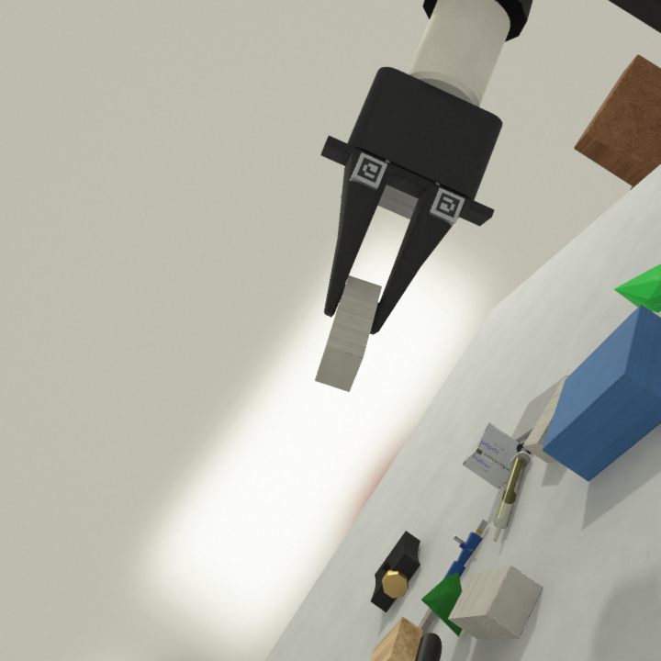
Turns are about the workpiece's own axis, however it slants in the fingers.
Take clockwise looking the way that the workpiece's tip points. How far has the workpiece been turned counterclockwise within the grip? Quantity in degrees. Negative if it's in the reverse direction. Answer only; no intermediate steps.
-7
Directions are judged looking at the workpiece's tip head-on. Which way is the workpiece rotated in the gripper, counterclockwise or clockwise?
Counterclockwise
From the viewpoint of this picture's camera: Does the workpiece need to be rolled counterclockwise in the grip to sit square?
No
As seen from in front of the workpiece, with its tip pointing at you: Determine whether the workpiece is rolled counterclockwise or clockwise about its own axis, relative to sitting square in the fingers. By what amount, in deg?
7 degrees counterclockwise
